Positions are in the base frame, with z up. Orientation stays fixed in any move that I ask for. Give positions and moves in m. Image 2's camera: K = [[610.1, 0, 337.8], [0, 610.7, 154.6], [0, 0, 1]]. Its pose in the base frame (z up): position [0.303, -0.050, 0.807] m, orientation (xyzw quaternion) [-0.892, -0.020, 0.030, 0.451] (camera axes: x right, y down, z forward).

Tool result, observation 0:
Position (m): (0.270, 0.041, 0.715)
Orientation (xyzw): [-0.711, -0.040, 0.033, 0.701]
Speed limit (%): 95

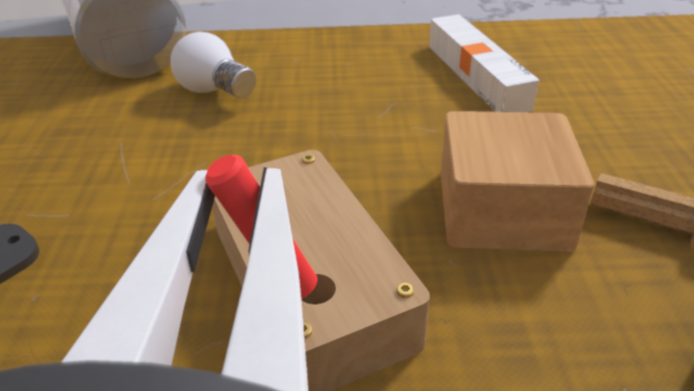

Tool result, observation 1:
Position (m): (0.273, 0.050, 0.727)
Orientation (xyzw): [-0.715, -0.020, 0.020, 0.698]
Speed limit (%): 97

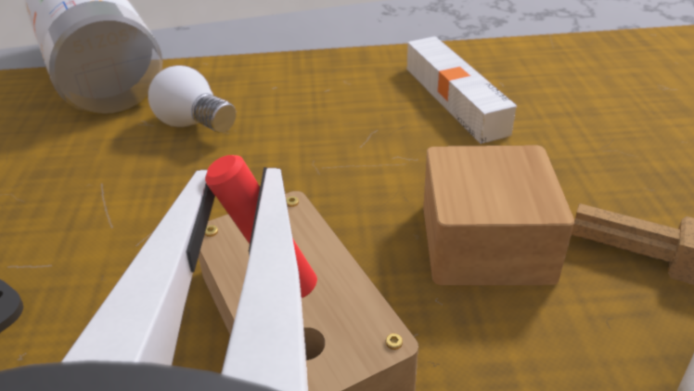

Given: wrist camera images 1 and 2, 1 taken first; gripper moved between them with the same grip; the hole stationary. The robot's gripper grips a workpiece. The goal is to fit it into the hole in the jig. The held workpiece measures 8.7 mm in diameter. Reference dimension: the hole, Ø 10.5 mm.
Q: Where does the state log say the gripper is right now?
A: (0.273, 0.050, 0.727)
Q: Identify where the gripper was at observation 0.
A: (0.270, 0.041, 0.715)
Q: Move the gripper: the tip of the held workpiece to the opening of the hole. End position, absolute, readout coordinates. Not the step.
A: (0.272, 0.052, 0.703)
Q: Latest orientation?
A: [-0.715, -0.020, 0.020, 0.698]
